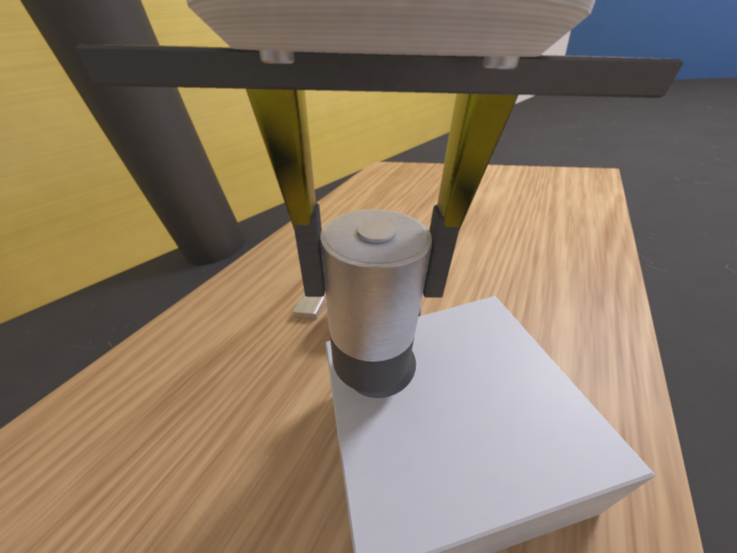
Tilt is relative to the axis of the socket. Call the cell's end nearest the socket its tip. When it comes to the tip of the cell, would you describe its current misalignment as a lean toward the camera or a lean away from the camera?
Away
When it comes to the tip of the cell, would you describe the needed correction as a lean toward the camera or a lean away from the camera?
Toward
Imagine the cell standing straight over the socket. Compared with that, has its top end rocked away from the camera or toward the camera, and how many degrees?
Toward the camera, 2 degrees.
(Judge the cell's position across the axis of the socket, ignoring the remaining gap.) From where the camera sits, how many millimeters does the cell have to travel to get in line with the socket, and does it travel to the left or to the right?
3.2 mm, to the right
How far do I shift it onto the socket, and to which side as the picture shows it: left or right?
3.2 mm to the right
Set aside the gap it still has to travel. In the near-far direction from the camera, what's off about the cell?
It's too near the camera.
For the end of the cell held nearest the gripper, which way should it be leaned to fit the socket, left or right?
left
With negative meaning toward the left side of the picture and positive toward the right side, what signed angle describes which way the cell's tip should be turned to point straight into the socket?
+9°
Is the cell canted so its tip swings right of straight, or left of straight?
Left
